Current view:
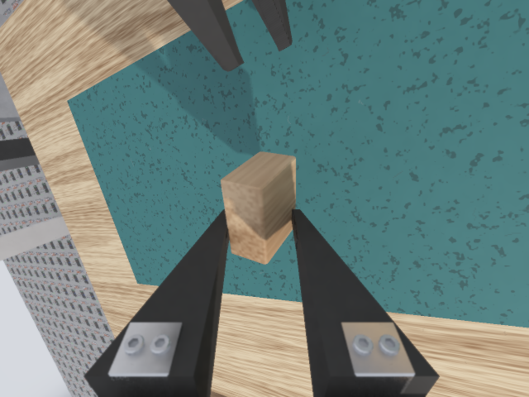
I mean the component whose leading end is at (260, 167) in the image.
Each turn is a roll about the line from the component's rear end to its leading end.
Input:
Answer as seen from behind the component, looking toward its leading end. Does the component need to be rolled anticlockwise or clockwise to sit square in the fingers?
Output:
clockwise
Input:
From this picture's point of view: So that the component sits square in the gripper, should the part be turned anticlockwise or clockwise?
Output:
anticlockwise
